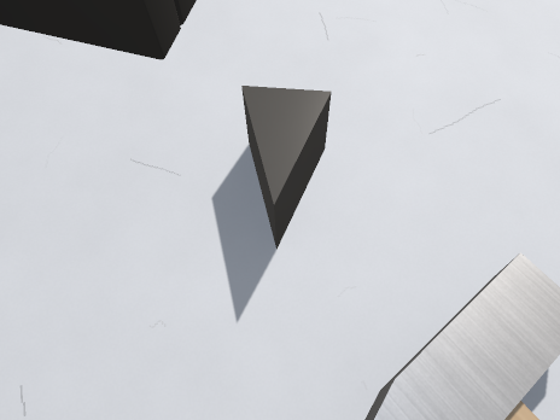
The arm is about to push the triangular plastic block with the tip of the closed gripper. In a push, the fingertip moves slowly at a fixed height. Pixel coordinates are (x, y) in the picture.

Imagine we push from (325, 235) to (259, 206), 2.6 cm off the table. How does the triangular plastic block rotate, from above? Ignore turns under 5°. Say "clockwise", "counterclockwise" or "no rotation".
clockwise
